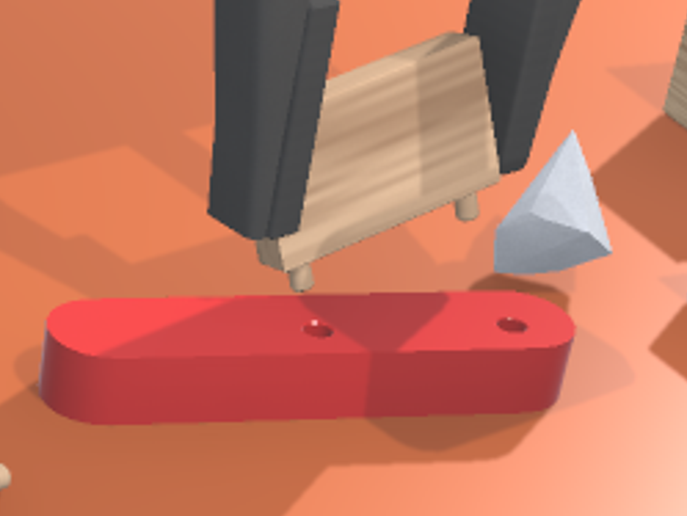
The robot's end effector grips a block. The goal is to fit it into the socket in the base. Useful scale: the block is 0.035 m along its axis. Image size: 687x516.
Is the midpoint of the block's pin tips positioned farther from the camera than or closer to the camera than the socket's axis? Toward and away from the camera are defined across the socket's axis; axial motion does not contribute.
farther

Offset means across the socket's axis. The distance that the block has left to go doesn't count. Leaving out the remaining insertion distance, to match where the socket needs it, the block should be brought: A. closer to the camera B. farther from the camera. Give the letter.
A

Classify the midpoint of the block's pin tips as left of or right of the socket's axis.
left

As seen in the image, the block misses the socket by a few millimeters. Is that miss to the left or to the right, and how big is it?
To the left, 7.9 mm

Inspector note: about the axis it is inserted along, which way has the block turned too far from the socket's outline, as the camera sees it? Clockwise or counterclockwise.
counterclockwise

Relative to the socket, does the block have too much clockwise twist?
No.

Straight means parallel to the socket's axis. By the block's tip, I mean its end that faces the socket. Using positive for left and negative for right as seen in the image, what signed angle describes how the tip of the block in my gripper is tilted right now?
-20.1°

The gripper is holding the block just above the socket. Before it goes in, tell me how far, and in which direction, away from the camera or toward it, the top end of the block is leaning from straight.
3.7 degrees, away from the camera

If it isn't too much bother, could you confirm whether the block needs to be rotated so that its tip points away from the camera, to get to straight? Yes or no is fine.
Yes

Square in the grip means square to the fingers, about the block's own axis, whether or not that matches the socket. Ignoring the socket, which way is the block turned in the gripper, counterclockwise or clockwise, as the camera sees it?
It's turned clockwise in the gripper.

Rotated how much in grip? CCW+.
-10.7°

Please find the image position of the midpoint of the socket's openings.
(415, 327)

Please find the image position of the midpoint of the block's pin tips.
(386, 253)

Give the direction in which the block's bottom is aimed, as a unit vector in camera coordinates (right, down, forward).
[0.24, 0.87, 0.43]

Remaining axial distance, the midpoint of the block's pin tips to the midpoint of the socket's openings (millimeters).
5.1 mm

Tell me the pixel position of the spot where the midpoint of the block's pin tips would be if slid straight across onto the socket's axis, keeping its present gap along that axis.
(420, 302)

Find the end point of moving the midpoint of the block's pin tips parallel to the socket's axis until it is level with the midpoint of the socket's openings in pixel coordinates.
(381, 277)

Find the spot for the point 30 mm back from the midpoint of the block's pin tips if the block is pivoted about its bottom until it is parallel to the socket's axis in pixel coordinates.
(416, 105)
